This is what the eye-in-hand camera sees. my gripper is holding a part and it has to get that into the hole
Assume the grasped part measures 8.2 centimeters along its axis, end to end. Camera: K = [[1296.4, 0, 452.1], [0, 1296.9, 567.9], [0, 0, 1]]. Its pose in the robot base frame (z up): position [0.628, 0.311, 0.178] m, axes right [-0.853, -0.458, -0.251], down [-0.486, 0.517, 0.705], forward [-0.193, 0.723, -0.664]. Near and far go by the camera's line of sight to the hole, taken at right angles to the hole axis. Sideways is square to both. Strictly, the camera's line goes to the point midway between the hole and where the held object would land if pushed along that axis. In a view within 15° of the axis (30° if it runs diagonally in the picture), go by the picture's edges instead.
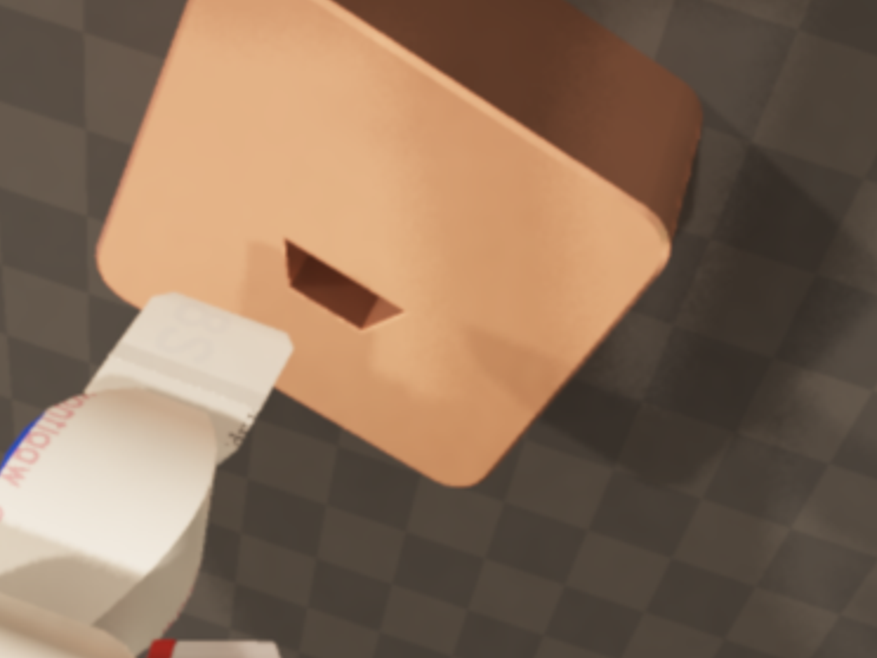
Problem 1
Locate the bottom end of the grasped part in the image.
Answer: (228, 327)
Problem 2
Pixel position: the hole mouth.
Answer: (335, 293)
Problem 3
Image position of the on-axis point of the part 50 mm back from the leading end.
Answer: (27, 648)
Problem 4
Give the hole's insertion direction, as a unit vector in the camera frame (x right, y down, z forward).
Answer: [0.25, -0.70, 0.66]
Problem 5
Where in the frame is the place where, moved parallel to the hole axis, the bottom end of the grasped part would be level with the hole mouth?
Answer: (311, 196)
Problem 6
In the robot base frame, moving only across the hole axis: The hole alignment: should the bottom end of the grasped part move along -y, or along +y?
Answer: +y
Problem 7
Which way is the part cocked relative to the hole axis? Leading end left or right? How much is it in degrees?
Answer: 0 degrees
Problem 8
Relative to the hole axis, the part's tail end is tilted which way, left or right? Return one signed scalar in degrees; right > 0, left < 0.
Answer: 0
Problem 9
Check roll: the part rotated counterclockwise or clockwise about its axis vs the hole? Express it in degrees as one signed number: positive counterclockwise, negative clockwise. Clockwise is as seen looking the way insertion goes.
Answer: 14
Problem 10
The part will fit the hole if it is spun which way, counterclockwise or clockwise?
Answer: clockwise
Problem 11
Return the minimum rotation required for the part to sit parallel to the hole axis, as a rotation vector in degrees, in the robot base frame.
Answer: [0, 0, 0]
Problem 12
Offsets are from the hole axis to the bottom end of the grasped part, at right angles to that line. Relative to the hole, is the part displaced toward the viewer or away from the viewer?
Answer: Toward the viewer
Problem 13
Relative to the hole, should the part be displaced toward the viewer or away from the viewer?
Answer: Away from the viewer
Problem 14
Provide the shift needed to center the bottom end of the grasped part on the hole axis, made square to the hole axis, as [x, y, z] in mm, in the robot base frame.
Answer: [-8.9, 12.0, 0.0]
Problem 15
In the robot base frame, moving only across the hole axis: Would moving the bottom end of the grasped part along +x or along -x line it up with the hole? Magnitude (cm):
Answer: -x, 0.89 cm
